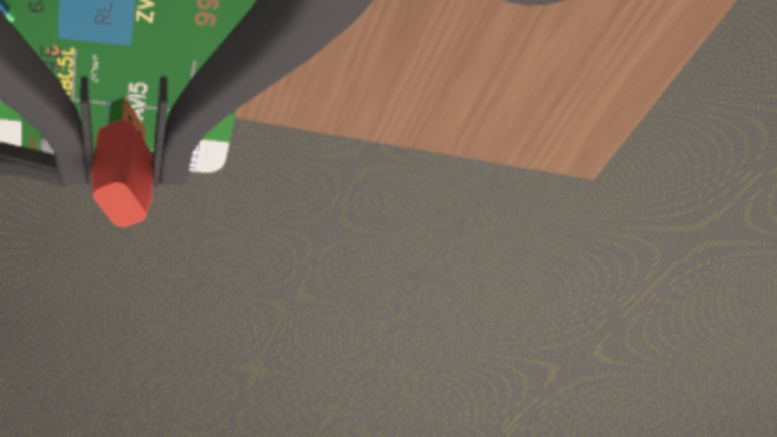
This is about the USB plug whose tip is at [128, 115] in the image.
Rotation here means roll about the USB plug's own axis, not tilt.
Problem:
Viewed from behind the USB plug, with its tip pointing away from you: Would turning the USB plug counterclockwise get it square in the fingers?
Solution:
No
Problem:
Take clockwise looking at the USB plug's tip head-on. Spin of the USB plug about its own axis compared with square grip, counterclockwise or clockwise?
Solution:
Clockwise
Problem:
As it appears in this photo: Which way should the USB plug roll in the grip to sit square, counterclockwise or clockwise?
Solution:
Clockwise
